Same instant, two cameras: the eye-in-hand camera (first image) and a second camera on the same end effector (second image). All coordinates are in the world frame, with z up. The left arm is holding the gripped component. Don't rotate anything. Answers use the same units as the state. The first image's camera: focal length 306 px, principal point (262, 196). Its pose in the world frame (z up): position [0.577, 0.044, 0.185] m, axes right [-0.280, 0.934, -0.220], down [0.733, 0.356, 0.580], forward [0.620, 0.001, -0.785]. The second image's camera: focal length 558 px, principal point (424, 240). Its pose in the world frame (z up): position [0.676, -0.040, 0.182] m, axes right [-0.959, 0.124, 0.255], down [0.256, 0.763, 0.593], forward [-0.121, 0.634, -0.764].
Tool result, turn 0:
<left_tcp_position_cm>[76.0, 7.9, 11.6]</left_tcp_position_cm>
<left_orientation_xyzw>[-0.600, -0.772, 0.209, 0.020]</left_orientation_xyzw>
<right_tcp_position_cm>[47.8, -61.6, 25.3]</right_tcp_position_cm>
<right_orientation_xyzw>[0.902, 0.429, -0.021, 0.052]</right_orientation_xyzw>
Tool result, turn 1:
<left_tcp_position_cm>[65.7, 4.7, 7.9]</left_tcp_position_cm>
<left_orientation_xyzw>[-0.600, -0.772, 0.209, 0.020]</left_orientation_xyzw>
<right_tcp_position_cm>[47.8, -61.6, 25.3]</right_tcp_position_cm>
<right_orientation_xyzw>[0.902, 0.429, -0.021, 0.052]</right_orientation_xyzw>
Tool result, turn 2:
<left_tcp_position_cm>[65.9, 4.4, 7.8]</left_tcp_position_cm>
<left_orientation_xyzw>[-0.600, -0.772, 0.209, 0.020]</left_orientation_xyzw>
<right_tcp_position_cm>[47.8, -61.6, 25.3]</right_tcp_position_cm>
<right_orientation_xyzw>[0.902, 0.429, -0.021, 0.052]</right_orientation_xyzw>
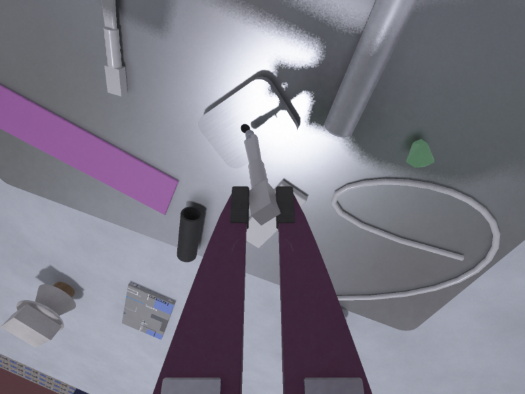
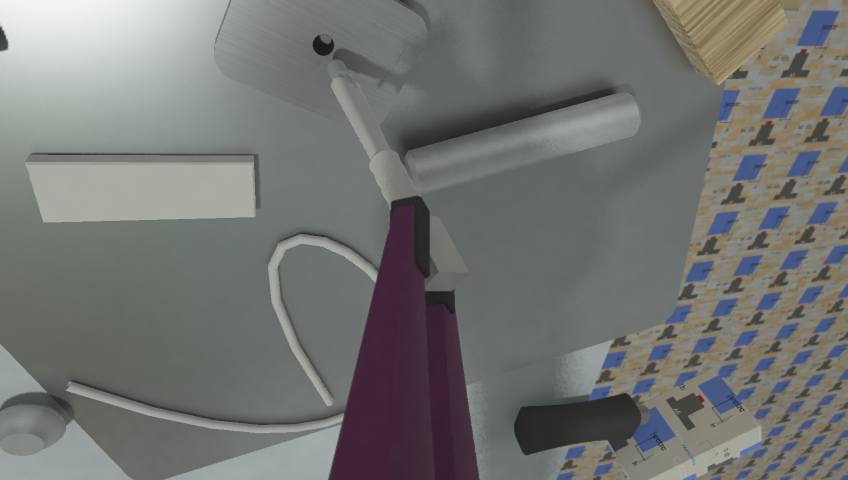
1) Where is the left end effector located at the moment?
[65.9, 4.4, 7.8]
